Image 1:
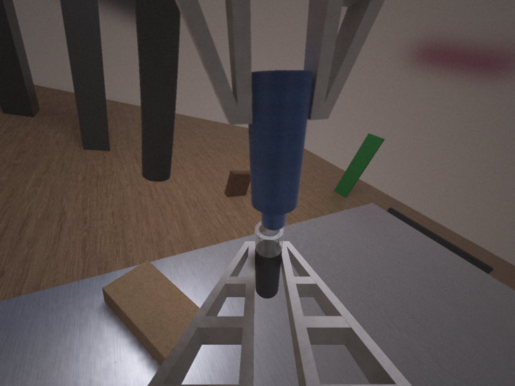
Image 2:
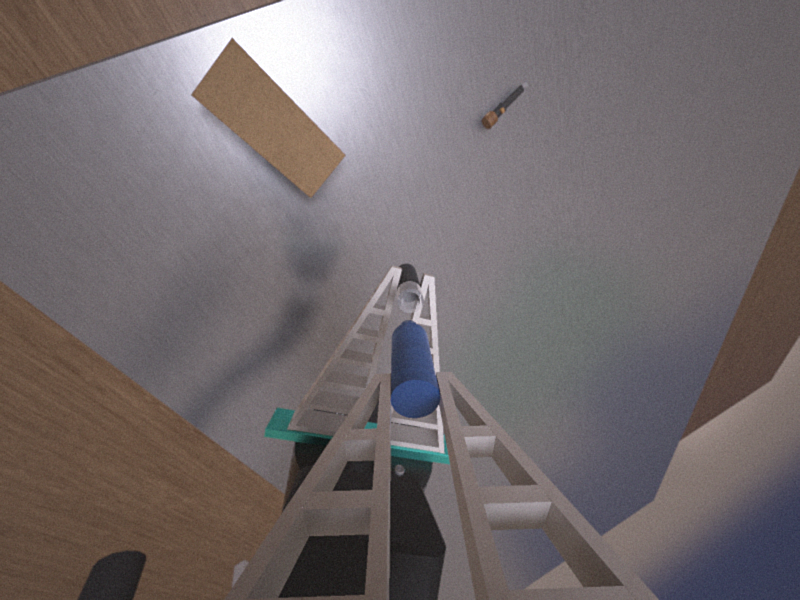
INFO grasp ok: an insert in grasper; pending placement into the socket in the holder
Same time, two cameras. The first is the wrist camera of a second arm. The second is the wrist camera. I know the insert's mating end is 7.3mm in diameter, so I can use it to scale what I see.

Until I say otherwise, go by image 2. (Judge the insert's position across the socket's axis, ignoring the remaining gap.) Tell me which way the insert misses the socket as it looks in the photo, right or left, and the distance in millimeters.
Left, 2.4 millimeters

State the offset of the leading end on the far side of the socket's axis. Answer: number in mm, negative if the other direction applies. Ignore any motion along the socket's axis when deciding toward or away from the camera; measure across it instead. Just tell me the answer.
6.9

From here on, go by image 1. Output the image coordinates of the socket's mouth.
x=269, y=229

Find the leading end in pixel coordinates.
x=273, y=222

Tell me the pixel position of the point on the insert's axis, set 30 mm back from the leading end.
x=277, y=115

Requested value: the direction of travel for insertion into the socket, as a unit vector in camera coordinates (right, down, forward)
[0.00, 0.86, 0.50]

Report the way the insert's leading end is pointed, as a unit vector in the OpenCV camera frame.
[0.01, 0.86, 0.50]

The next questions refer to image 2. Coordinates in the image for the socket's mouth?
x=410, y=301

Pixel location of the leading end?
x=408, y=327

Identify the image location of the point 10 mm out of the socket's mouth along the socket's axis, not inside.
x=412, y=312

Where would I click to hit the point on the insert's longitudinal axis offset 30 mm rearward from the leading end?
x=413, y=379

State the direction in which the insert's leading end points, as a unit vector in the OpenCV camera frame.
[-0.02, -0.40, 0.92]

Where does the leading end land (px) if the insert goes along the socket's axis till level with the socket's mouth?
x=407, y=316

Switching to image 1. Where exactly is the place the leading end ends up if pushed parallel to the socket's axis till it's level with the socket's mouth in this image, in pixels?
x=272, y=244

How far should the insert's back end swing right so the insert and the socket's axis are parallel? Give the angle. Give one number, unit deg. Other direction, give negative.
1
